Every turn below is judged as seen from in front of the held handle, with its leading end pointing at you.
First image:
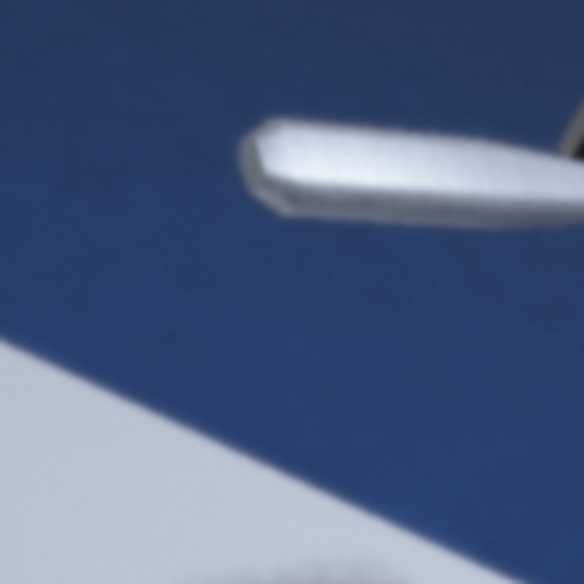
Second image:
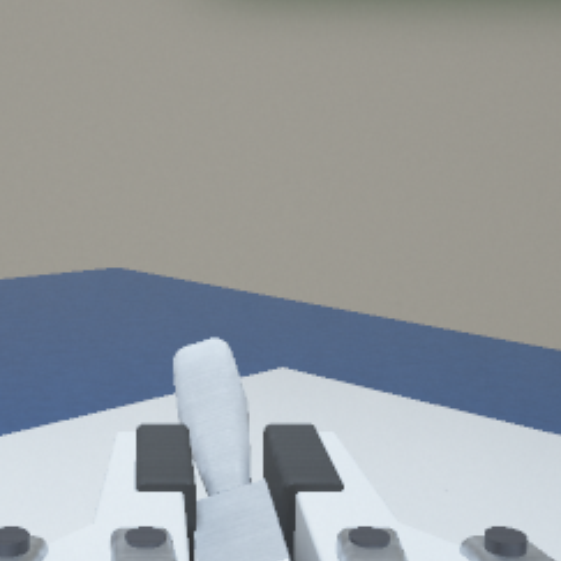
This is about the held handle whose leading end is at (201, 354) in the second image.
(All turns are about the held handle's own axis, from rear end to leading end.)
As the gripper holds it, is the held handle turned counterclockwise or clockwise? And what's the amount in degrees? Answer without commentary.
19 degrees clockwise
